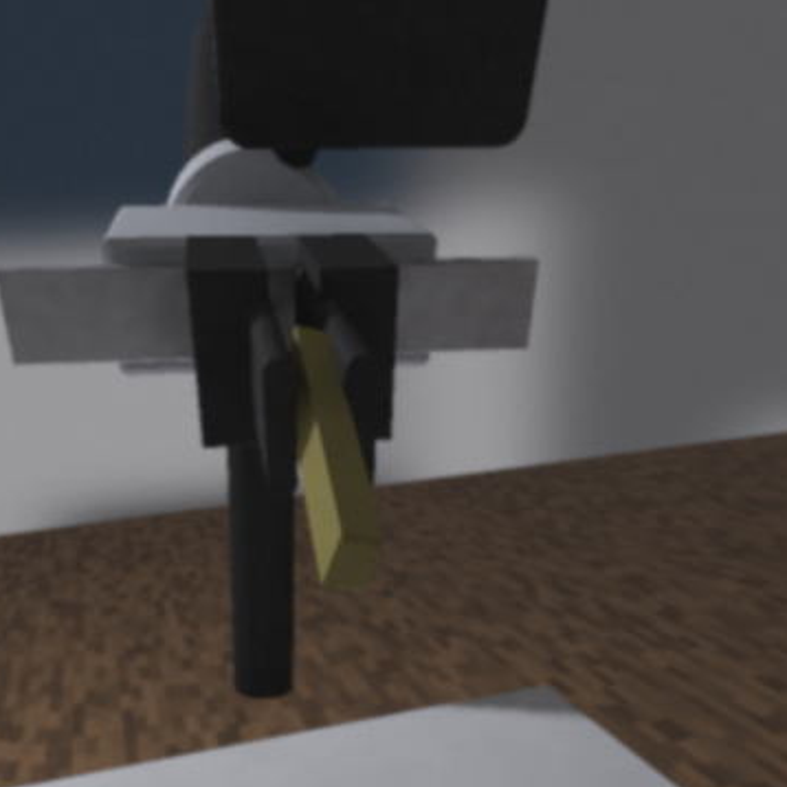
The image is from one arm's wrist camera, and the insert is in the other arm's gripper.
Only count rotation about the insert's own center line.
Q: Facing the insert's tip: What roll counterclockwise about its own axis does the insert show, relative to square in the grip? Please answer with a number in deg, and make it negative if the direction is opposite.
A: -15
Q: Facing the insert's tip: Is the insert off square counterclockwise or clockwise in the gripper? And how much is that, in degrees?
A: 15 degrees clockwise
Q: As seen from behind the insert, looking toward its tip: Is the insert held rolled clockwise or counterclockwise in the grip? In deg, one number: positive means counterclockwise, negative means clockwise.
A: 15
